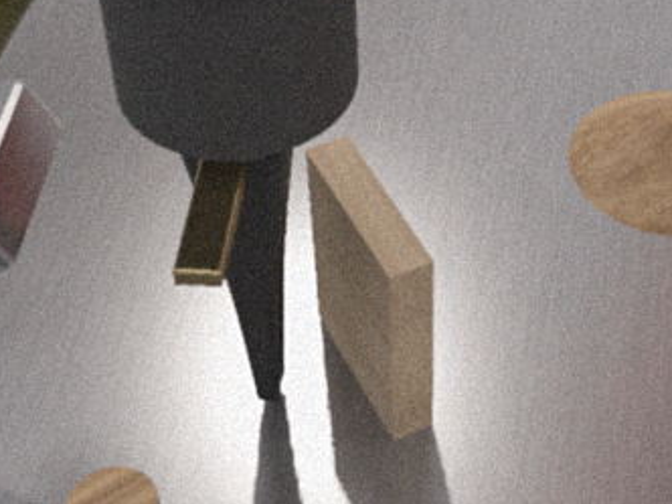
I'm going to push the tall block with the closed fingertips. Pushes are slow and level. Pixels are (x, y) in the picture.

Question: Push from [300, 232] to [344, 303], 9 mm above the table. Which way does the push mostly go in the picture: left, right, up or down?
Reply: down

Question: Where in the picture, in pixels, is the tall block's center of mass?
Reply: [370, 289]

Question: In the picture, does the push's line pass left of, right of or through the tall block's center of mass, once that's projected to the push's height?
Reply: Through it

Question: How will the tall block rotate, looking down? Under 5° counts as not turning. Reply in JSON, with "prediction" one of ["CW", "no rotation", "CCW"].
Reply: {"prediction": "no rotation"}
